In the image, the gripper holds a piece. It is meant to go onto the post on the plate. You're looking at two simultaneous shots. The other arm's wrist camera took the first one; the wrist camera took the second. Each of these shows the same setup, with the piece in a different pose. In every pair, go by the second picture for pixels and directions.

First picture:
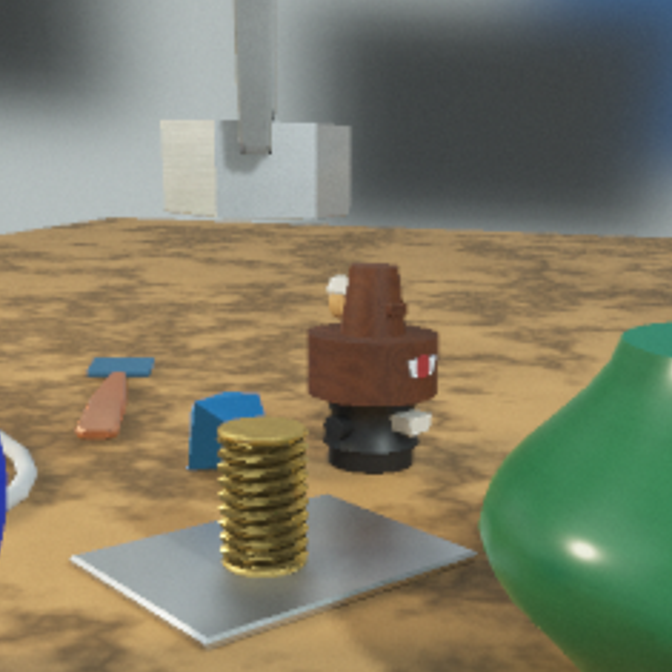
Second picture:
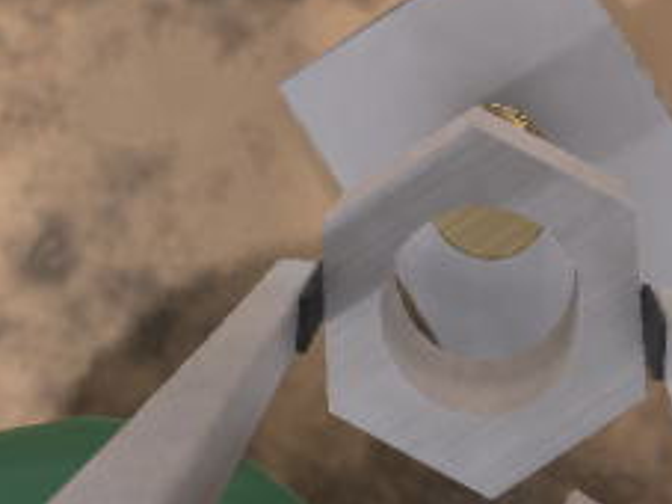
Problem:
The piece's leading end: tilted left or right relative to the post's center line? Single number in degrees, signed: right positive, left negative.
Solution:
0
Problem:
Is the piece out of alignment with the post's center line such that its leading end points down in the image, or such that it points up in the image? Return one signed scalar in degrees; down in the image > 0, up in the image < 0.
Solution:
0
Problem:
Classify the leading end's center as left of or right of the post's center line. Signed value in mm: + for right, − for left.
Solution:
0
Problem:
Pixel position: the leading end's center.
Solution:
(484, 268)

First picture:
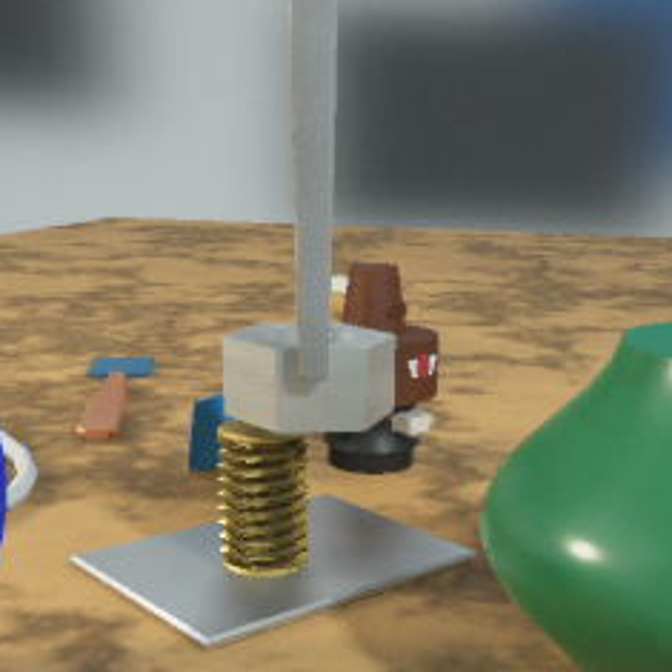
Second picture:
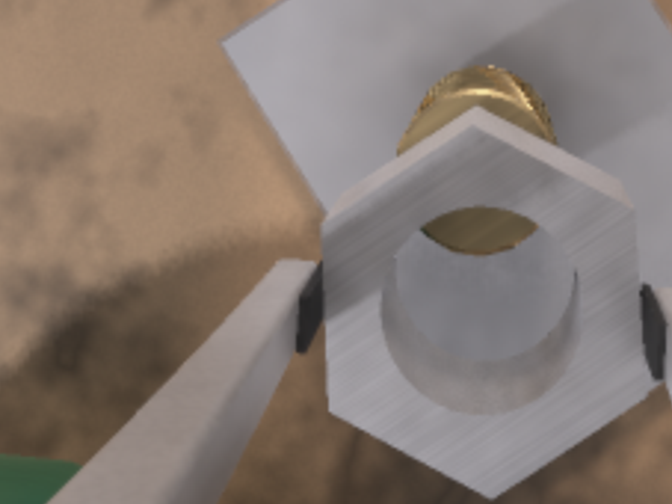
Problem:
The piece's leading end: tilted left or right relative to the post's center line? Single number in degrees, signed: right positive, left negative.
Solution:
0
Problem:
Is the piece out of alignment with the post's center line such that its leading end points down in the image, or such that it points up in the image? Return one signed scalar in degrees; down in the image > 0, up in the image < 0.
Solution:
0
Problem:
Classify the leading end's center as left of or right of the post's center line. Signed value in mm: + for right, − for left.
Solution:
1
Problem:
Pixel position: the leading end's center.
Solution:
(484, 268)

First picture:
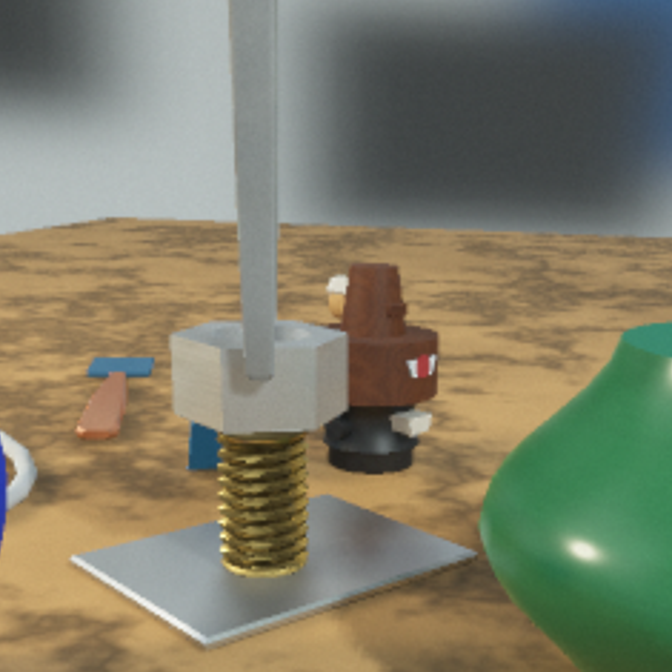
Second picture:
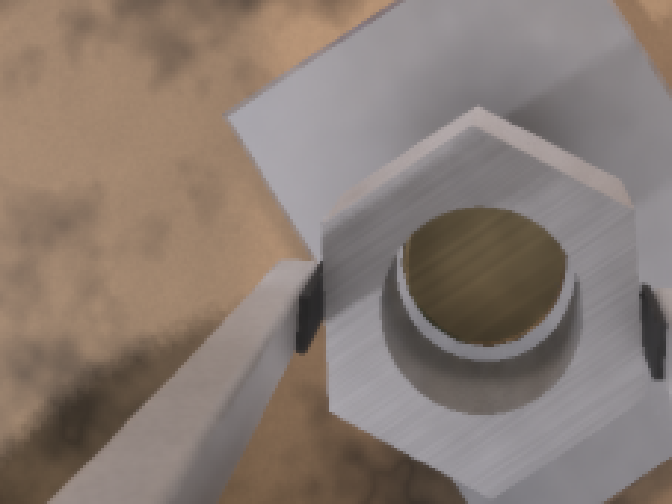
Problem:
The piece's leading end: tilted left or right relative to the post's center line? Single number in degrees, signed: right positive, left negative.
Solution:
0
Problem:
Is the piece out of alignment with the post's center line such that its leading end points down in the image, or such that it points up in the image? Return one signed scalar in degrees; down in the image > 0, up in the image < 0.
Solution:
0
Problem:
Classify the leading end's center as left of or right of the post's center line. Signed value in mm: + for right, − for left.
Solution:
0
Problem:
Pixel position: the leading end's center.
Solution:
(485, 268)

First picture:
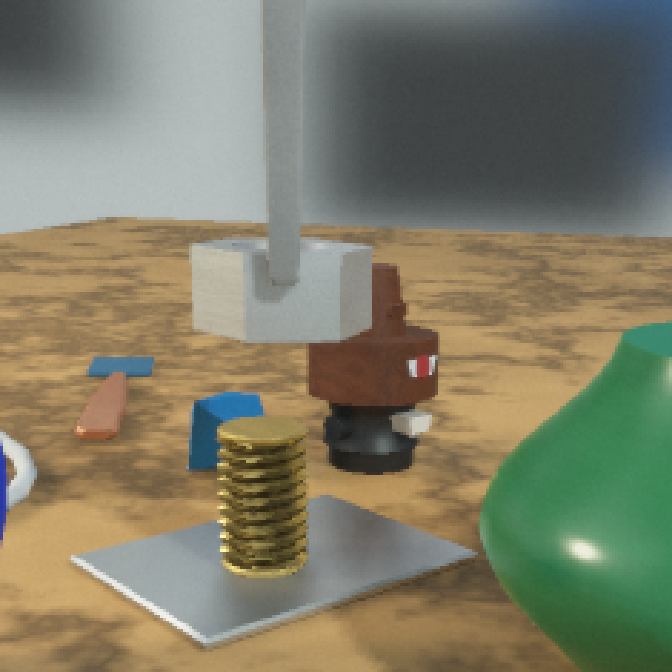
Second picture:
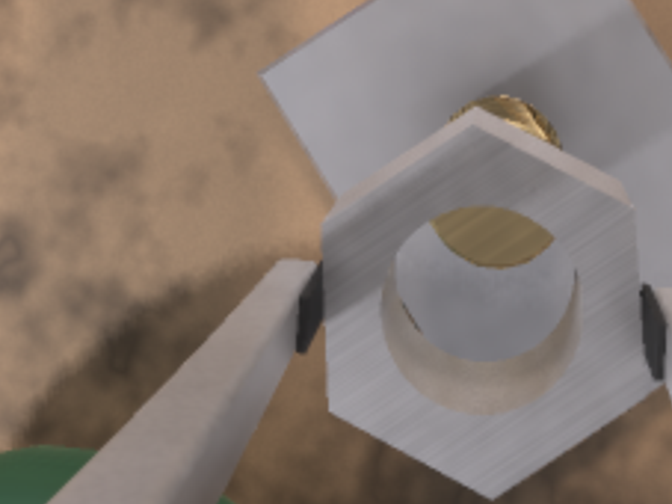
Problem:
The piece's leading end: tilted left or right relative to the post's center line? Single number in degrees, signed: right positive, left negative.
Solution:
0
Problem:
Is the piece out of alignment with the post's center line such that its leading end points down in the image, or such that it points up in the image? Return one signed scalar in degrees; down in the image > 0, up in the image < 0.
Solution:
0
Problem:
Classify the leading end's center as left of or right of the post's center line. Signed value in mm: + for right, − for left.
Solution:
-2
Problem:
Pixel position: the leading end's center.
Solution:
(484, 269)
